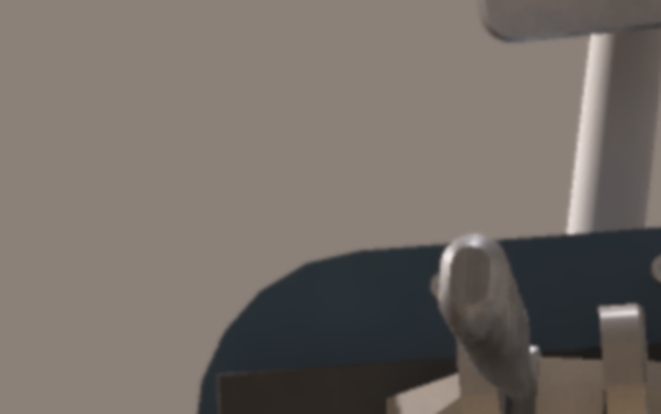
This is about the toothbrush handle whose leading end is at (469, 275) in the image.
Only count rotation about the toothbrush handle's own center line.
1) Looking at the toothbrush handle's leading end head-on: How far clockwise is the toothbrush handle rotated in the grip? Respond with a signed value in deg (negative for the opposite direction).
7
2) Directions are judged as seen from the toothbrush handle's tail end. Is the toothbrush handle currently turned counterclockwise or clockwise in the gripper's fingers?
Counterclockwise
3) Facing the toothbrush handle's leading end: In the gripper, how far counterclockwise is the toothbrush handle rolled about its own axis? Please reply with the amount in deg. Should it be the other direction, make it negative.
-7
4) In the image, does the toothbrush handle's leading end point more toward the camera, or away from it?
Toward
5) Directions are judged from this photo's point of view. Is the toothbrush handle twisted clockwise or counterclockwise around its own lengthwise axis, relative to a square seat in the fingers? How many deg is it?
Clockwise, 7°
